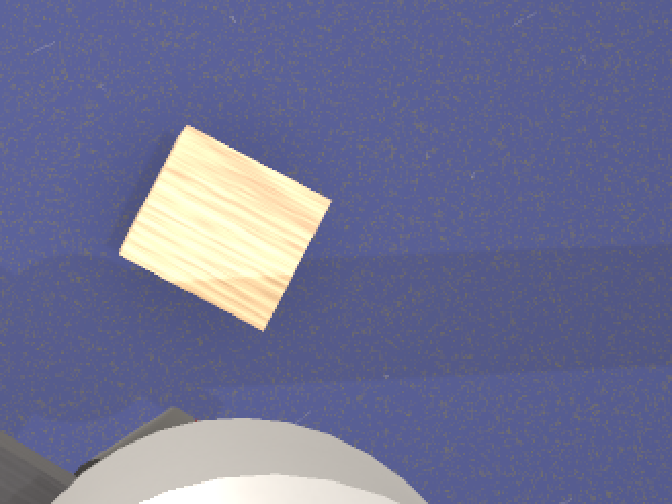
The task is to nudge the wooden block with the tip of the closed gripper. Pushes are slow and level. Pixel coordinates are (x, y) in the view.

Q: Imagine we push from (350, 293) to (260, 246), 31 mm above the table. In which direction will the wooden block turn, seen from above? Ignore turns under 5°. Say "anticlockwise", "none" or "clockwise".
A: none
